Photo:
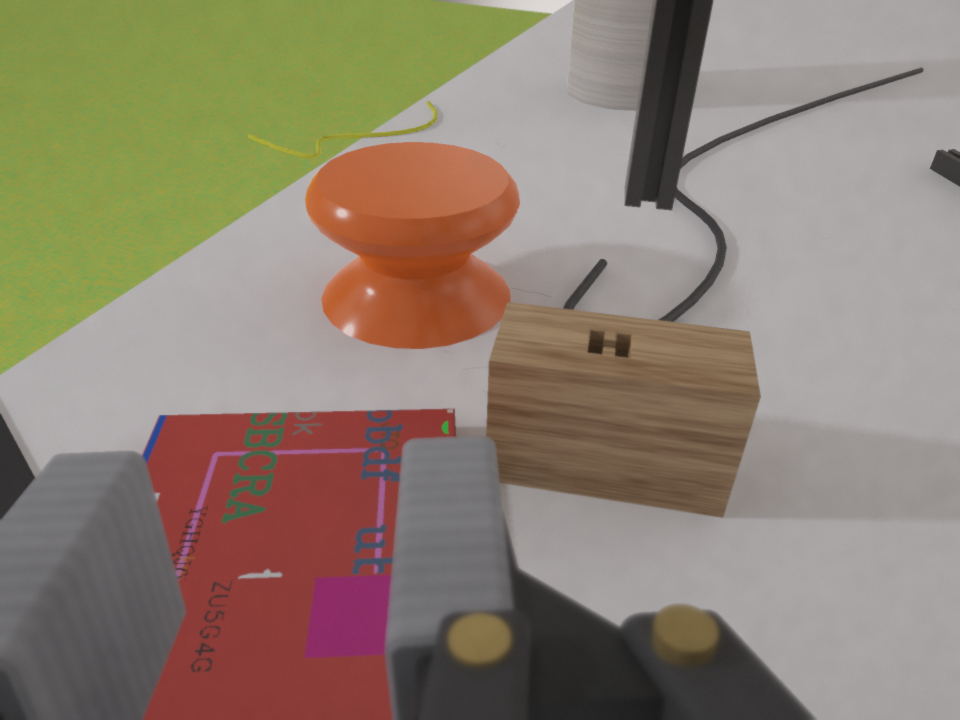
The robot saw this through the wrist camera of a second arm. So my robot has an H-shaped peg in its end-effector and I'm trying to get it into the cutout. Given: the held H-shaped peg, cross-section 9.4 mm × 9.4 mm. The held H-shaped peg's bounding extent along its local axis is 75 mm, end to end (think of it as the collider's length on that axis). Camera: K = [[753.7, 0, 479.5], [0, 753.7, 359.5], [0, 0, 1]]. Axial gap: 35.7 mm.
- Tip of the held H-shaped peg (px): [647, 198]
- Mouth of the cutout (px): [610, 342]
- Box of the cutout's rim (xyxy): [587, 329, 631, 356]
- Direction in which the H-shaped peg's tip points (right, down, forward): [-0.03, 0.81, 0.59]
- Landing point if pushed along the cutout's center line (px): [623, 342]
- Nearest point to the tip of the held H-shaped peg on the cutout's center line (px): [631, 198]

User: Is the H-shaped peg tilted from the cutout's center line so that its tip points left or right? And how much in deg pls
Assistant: Left, 1°

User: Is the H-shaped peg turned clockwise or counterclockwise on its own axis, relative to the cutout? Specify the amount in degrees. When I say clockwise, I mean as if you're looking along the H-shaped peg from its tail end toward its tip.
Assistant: Counterclockwise, 2°

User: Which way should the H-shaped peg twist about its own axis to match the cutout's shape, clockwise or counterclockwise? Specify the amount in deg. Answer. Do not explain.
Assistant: Clockwise, 2°

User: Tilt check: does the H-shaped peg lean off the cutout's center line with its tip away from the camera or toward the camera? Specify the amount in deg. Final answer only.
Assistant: 0°

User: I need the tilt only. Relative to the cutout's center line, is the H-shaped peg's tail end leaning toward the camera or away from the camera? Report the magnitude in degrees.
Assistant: 0°
